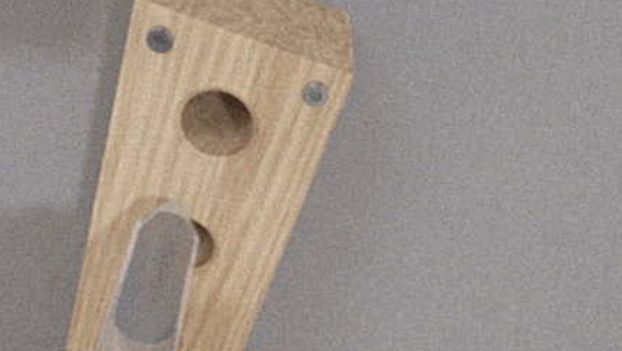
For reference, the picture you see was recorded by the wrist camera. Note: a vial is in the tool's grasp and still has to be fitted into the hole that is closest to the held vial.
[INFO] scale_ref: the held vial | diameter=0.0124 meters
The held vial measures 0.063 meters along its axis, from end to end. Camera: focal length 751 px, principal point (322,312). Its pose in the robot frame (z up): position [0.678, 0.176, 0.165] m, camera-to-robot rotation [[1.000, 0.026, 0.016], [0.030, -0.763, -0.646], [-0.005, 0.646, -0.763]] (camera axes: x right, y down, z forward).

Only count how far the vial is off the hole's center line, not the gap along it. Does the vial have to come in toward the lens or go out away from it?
out
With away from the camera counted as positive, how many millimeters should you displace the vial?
9.8 mm
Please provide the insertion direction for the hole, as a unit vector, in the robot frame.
[0.00, 0.00, -1.00]
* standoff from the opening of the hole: 0.2 mm
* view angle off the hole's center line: 36.7°
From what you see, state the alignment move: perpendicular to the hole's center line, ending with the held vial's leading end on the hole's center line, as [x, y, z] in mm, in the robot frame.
[0.4, -10.4, 0.0]
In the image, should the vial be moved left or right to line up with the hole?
Right
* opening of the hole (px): (180,247)
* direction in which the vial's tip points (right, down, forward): [-0.01, -0.66, 0.75]
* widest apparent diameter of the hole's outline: 66 px
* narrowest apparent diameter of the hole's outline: 52 px
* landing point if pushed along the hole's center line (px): (174,205)
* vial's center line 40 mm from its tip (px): (140,339)
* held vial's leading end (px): (174,206)
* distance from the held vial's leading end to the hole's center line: 10.4 mm
